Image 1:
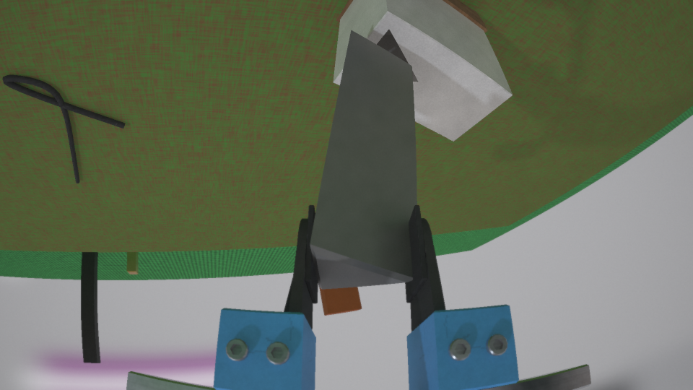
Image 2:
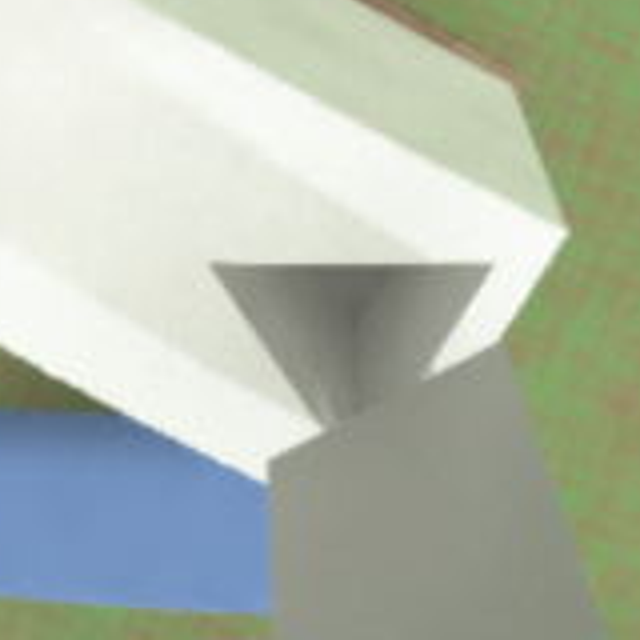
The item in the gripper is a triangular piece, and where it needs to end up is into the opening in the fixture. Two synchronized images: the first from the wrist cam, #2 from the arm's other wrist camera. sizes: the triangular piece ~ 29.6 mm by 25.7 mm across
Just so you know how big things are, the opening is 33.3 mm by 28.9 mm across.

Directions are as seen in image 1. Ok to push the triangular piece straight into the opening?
Not yet. Swing the triangular piece's rear end 3° right and 3° farther from the camera, pivoting on its tip. Turn it 30° clockwise, as seen from its rear end. Move the triangular piece 6 mm right and 10 mm farther from the camera. Then slide it straight in.

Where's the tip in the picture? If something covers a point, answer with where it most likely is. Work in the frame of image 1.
[371, 60]

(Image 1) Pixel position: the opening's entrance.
[385, 64]

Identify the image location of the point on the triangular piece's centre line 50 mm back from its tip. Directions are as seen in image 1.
[362, 148]

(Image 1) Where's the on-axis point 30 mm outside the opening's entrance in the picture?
[388, 108]

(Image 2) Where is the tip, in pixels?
[419, 449]

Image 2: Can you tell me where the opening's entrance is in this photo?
[353, 338]

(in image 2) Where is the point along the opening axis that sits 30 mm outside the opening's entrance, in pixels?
[352, 465]

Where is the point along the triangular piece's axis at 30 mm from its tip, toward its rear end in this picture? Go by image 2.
[453, 610]

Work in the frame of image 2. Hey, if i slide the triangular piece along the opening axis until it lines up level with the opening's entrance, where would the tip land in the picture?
[416, 406]

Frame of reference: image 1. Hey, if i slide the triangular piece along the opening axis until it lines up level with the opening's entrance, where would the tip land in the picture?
[370, 46]

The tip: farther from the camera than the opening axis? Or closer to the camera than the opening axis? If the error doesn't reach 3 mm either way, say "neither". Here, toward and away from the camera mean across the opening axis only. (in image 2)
farther

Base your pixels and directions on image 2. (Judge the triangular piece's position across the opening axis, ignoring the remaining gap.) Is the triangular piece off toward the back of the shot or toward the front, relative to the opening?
Toward the back
